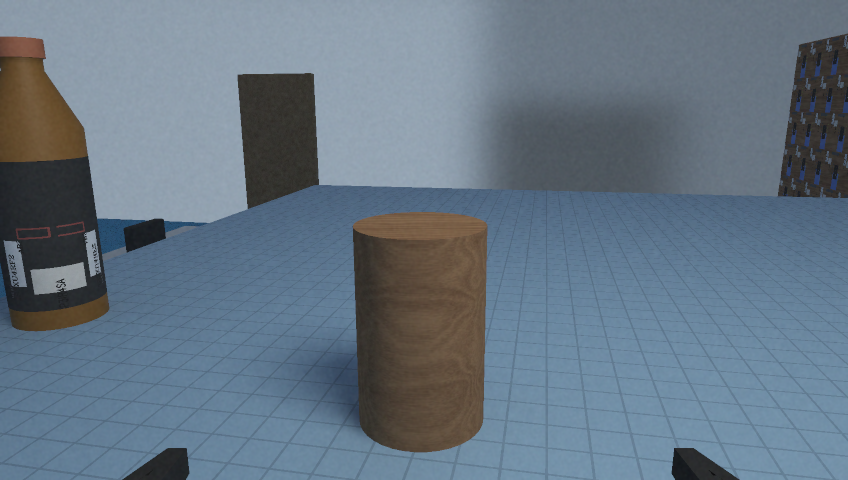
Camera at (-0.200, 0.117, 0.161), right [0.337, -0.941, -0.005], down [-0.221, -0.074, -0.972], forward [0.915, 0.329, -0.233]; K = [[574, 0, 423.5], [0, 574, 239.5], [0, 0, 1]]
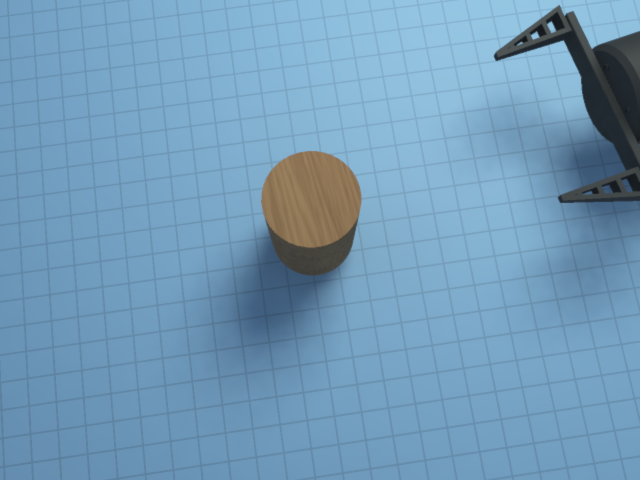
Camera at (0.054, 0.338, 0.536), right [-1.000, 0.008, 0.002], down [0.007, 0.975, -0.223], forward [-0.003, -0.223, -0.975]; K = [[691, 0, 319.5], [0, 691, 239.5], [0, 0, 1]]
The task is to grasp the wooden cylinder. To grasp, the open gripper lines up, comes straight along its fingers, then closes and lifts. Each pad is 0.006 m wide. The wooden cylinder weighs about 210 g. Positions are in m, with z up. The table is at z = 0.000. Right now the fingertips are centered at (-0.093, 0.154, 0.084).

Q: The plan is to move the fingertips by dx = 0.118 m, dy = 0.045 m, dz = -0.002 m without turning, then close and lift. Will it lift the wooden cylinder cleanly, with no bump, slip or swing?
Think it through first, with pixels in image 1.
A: Open fingertips: (297, 289) and (544, 289)
Their height above the table: 0.082 m
Way in: clear.
Between the pads: nothing. They close 0.002 m short of it.
Answer: No

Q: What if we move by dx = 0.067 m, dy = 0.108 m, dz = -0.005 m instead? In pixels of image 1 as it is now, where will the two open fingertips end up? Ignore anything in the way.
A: (91, 319) and (365, 319)

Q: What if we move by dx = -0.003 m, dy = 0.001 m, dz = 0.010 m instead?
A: (169, 427) and (671, 427)

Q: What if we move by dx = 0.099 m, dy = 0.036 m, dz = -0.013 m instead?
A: (293, 331) and (559, 330)

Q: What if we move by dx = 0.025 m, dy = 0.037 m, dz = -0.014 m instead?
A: (152, 426) and (524, 426)

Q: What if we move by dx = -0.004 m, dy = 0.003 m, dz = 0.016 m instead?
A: (156, 400) and (664, 399)

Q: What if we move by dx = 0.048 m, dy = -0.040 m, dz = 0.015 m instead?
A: (427, 341) and (828, 340)

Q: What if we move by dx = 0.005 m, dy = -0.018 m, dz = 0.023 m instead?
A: (261, 367) and (772, 367)

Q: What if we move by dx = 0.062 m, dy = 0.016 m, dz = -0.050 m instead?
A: (292, 474) and (600, 474)
